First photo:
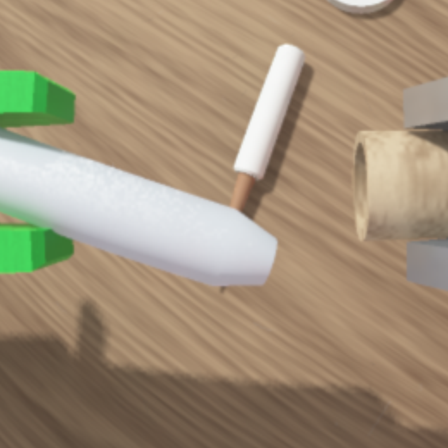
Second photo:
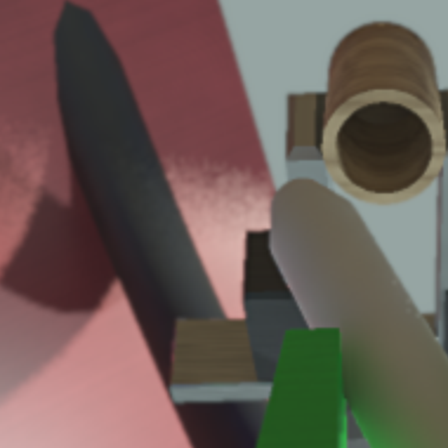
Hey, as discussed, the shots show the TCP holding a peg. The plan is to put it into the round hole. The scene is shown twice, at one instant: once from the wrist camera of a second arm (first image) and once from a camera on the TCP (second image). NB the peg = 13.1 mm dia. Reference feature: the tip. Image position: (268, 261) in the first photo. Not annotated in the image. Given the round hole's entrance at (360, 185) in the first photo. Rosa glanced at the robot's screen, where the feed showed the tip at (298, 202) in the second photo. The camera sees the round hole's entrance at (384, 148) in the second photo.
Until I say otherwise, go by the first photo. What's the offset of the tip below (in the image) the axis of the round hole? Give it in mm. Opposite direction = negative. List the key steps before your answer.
Tip at (268, 261), round hole at (360, 185)
Gap along the axis ≈ 15.6 mm
Pushed straight in, it lands at (362, 258)
Its miss has a component of 73.1 px down in the image
Scale that way ≈ 5.96 px/mm
Offset = 73.1 / 5.96 = 12.3 mm
=> 12.3
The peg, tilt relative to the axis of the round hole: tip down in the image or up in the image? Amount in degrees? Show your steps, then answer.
Tip at (268, 261)
30 mm back along its center line: (96, 204)
If it were straight, that would be at (97, 262)
The difference has a component of 58.8 px up in the image
At about 6.02 px/mm, that's 58.8 / 6.02 = 9.8 mm
Its rear end leans asin(9.8 / 30) = 19° that way, so its tip points down in the image
=> Down, 19 deg
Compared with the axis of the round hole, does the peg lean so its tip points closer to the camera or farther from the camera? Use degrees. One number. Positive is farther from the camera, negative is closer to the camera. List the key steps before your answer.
If it were straight, the peg would be seen about 92° from end-on
It's seen about 80° from end-on
Its rear end leans 92 - 80 = 12° closer to the camera, so its tip points farther from the camera
=> 12
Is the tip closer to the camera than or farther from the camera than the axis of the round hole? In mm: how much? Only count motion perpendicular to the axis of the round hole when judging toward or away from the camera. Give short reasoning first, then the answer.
The first photo: tip at (268, 261), round hole at (360, 185)
The second photo: tip at (298, 202), round hole at (384, 148)
Let g be the gap along the axis, d the offset away from the first photo's camera, and s the offset downward in the first photo
s ≈ 12.3 mm
In the first photo it looks 15.3 mm out along the axis: 0.99 g + 0.15 d - 0.01 s = 15.3
In the second photo it looks 7.1 mm out along the axis: 0.4 g - 0.92 d + 0.07 s = 7.1
Solving: g = 15.6 mm, d = 0.0 mm
=> 0.0 mm
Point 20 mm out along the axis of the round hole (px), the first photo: (240, 188)
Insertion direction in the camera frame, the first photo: [1.00, -0.02, 0.09]
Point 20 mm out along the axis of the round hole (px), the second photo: (385, 207)
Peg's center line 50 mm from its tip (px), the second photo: (433, 443)
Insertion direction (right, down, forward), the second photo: [-0.03, -0.57, 0.82]
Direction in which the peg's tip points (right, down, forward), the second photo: [-0.36, -0.65, 0.67]
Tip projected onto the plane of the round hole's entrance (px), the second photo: (303, 156)
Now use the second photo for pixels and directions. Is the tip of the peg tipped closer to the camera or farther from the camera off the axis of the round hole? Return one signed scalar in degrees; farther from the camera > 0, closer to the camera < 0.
-8
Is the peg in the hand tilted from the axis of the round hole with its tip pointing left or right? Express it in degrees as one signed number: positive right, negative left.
-21
